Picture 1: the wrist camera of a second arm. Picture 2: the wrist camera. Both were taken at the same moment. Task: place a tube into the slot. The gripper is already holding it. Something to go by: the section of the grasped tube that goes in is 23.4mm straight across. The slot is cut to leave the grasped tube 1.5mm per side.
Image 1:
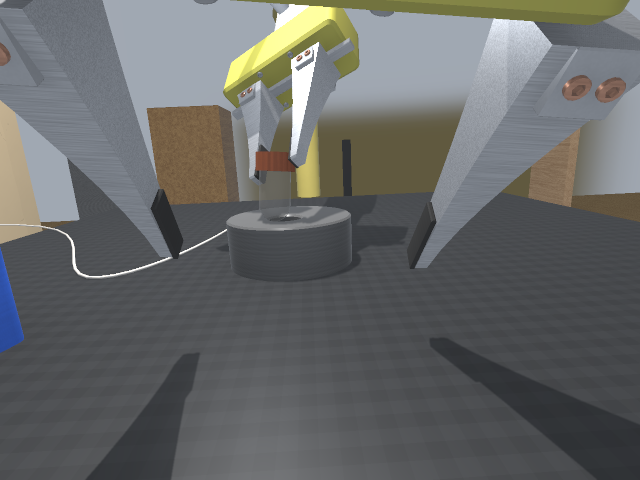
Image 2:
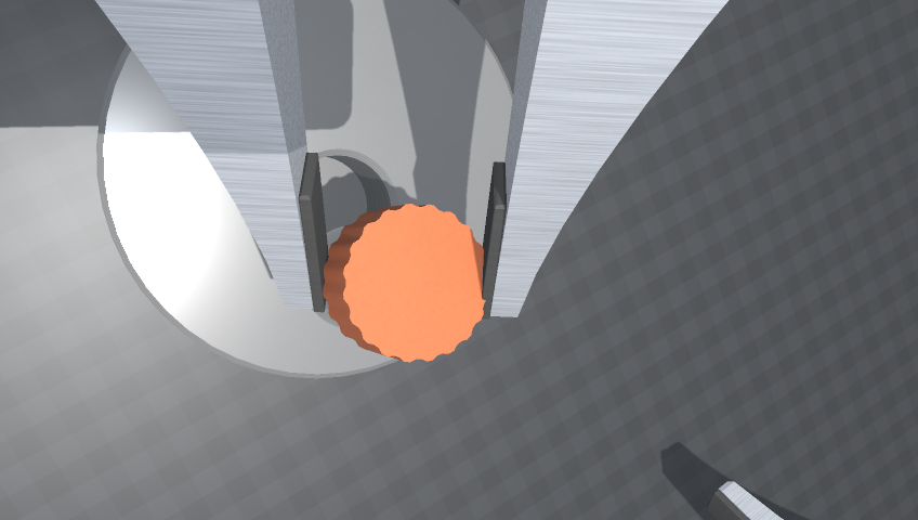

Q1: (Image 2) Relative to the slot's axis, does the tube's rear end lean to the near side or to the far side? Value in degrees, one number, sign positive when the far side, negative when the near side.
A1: 1
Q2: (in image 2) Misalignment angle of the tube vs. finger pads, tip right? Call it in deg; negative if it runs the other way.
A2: -23
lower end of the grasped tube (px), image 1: [274, 221]
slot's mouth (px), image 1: [285, 217]
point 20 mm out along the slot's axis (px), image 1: [283, 192]
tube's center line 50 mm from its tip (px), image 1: [275, 154]
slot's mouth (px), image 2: [340, 211]
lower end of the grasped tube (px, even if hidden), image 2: [338, 275]
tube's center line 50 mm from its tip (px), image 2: [417, 282]
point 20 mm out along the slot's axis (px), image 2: [363, 216]
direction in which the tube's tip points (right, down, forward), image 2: [-0.42, -0.01, 0.91]
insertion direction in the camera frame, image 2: [-0.38, -0.11, 0.92]
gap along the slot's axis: 0 mm
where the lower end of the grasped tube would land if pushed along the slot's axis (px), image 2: [337, 275]
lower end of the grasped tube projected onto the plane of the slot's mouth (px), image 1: [274, 221]
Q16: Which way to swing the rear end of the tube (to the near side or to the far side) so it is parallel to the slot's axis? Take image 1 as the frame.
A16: near side
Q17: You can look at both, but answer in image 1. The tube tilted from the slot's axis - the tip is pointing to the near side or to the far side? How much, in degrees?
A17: near side, 3°
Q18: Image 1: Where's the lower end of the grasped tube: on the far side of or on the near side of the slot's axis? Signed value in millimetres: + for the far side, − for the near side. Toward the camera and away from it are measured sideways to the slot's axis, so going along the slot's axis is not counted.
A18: -13
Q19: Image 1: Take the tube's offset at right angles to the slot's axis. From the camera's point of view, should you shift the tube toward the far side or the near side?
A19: The far side
